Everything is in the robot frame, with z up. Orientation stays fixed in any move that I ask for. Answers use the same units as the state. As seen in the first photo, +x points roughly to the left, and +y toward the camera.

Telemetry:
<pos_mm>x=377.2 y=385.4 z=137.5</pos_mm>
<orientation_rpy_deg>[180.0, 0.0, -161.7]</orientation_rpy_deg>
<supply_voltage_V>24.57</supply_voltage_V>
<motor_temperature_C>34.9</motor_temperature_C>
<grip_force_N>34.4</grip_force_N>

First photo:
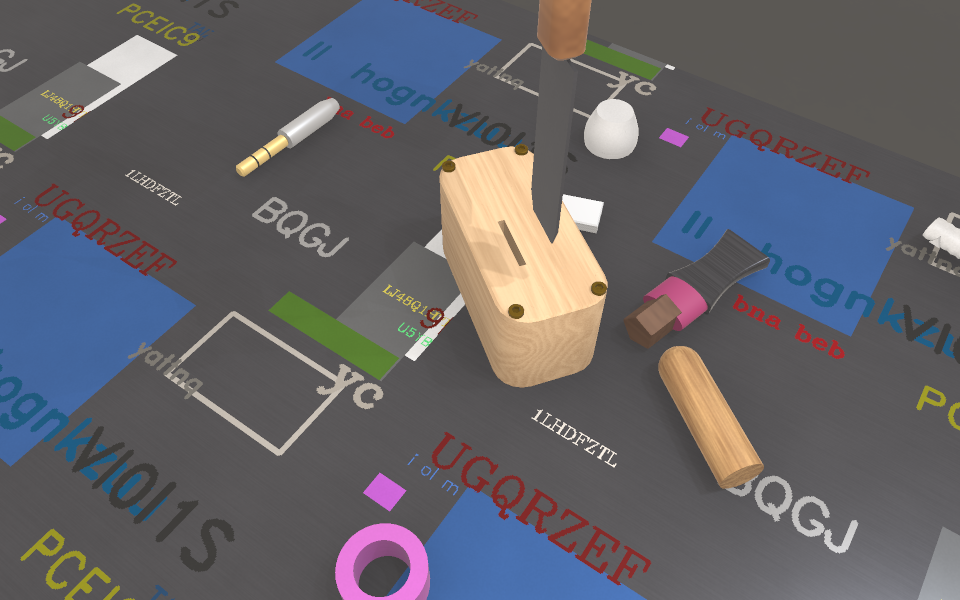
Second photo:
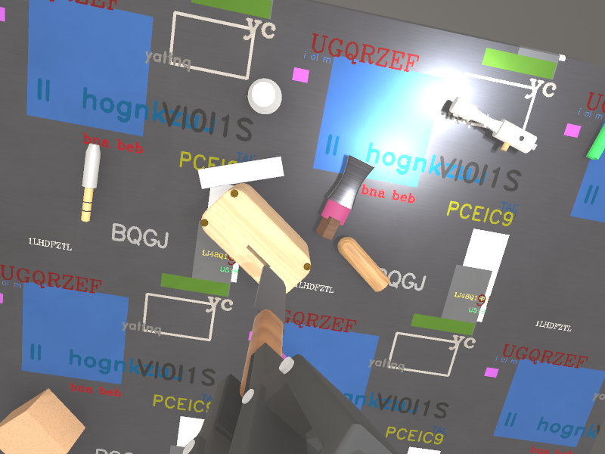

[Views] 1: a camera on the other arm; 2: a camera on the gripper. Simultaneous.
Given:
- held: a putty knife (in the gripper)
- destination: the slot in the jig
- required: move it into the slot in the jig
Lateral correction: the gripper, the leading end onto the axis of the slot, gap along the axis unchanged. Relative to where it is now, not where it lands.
x=9.7 y=-10.9 z=0.0

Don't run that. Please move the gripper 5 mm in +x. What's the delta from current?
x=5.0 y=0.0 z=0.0
